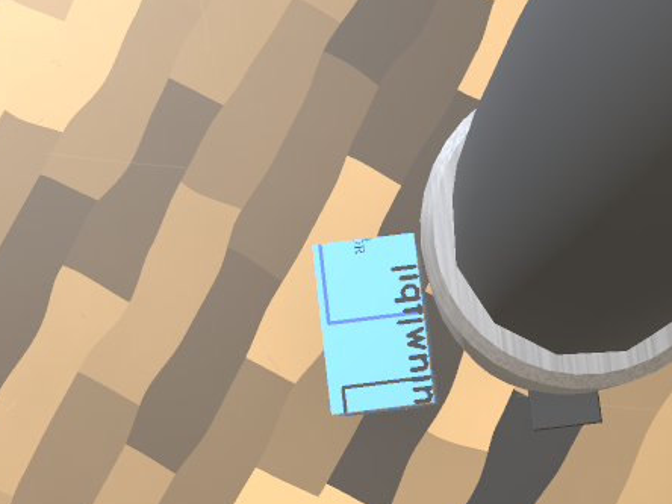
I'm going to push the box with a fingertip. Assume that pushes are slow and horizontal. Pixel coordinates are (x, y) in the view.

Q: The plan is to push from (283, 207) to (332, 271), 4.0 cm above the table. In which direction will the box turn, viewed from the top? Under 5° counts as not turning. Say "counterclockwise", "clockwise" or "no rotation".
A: no rotation
